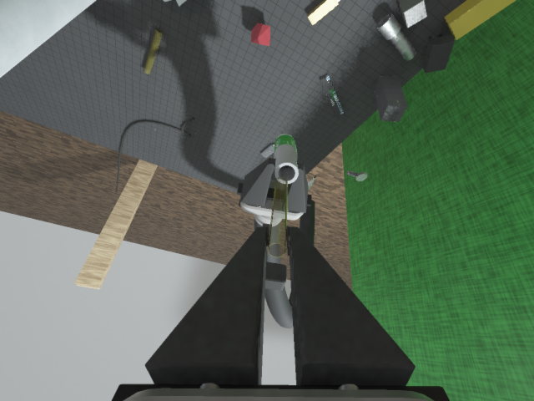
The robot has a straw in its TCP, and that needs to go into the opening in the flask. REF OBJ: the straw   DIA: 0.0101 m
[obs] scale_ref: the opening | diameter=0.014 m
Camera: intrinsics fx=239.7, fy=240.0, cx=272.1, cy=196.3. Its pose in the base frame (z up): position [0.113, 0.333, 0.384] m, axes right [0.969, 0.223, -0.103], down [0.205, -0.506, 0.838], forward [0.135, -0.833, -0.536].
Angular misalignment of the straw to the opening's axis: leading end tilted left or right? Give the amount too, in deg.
2° right

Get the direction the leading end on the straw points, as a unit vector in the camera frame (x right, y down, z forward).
[0.06, -0.49, 0.87]

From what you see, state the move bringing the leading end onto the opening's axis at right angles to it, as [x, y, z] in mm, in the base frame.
[2.4, 6.6, -3.5]

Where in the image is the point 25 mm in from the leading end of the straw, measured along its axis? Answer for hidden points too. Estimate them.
(280,197)

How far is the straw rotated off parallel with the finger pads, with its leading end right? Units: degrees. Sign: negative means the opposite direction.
3

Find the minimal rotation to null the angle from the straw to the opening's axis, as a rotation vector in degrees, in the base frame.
[-1, 2, -1]

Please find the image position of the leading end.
(281,182)

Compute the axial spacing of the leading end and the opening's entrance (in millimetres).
3.5

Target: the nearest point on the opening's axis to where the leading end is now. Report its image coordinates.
(286,175)

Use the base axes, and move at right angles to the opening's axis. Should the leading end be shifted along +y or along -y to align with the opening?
+y

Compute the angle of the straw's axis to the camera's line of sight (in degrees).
26

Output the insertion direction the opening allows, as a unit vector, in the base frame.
[0.05, -0.48, -0.88]

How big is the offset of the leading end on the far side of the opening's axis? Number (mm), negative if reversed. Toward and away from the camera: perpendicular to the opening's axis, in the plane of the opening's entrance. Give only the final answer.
6.4

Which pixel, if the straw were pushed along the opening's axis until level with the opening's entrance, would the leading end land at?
(281,180)

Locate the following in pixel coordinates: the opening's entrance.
(286,173)
